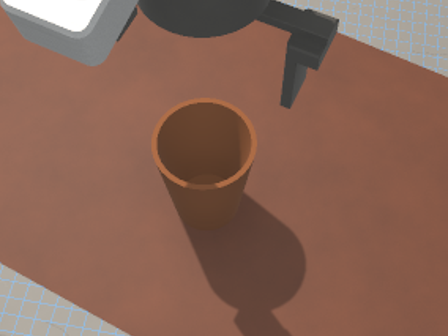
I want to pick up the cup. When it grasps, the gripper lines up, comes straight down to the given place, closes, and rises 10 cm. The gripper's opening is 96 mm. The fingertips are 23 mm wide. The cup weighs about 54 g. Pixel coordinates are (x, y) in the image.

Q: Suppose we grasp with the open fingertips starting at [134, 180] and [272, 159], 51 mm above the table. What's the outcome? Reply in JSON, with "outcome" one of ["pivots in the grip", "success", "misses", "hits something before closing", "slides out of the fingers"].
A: {"outcome": "success"}
